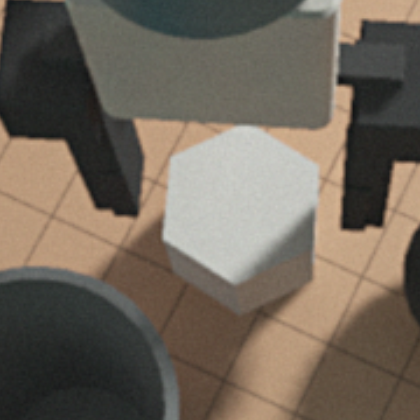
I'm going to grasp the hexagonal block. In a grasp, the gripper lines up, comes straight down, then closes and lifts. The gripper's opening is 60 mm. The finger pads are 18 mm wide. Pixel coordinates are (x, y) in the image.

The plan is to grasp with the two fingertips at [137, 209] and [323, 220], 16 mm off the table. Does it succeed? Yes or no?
Yes
